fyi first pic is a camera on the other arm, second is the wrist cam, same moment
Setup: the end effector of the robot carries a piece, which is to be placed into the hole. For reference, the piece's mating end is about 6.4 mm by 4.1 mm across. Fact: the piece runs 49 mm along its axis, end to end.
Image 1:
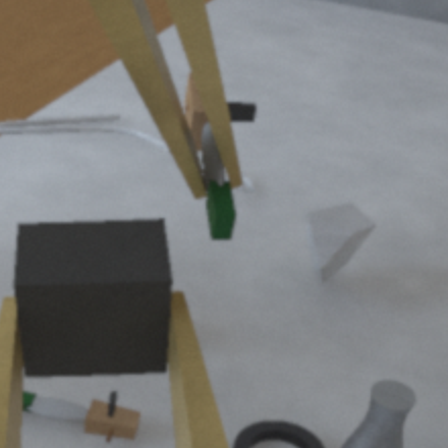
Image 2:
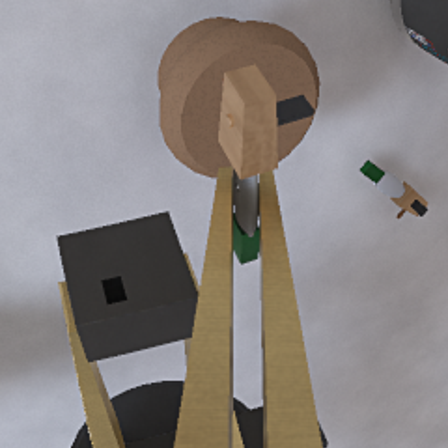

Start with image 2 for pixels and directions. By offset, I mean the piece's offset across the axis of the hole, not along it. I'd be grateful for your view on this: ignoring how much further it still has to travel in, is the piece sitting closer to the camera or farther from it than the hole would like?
farther
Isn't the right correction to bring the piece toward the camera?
Yes
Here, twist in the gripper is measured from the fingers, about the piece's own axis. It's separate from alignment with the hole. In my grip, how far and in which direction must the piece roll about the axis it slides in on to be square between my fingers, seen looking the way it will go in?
23° clockwise
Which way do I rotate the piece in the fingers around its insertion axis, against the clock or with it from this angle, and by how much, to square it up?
With the clock, 23°
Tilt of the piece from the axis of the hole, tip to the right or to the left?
left
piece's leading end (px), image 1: [224, 229]
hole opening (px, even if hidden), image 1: [72, 248]
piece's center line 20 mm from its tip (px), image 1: [212, 164]
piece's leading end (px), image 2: [243, 252]
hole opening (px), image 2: [114, 290]
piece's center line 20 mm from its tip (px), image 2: [246, 192]
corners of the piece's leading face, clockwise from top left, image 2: [230, 245], [246, 240], [256, 259], [241, 264]
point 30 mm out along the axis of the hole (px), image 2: [93, 199]
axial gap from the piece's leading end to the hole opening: 2.7 mm
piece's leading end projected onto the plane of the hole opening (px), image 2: [243, 259]
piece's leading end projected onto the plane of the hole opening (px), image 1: [226, 239]
